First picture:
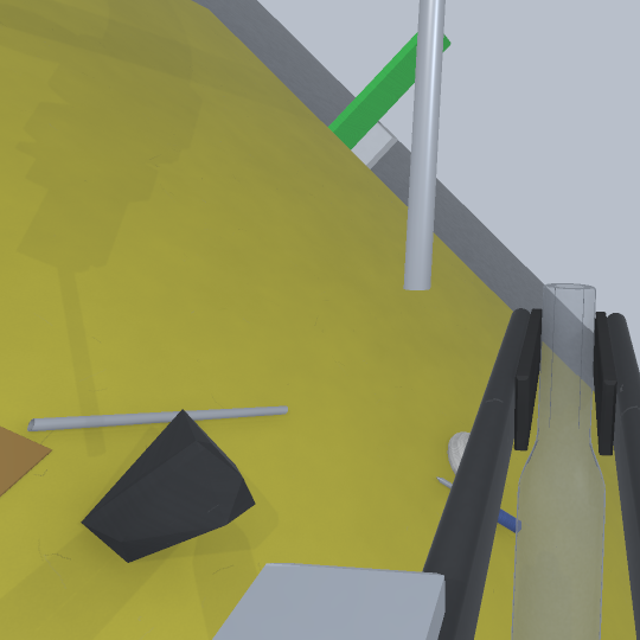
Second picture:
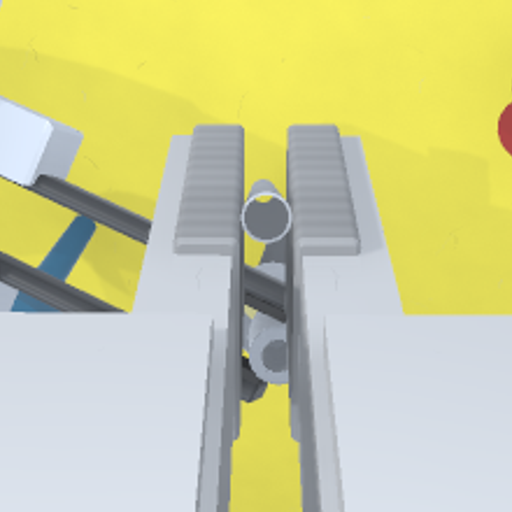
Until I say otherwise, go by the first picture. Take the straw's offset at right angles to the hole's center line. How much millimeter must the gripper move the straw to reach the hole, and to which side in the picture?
30.1 mm to the right
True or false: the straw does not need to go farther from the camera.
False
